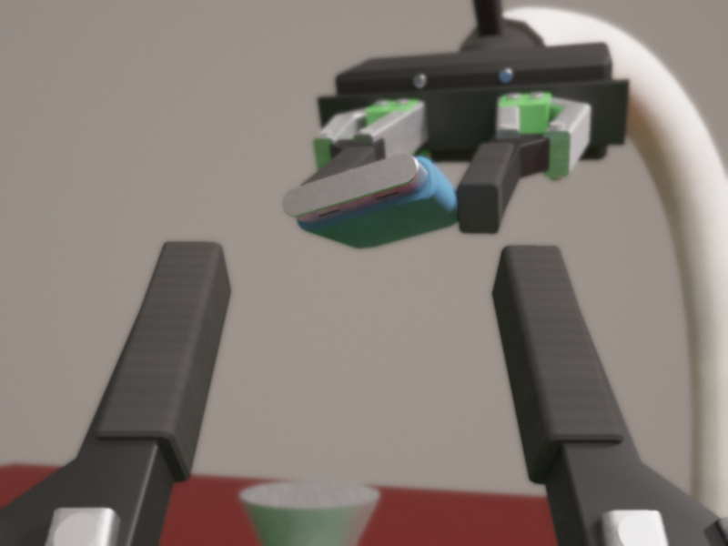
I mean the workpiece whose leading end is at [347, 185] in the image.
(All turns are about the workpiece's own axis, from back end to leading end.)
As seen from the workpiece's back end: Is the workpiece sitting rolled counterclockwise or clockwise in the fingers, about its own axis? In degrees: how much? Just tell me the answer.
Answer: clockwise, 16°

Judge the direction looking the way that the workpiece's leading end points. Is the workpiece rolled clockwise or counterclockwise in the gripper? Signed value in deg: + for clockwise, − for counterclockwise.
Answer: 16

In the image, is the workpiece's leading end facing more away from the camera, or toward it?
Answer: toward
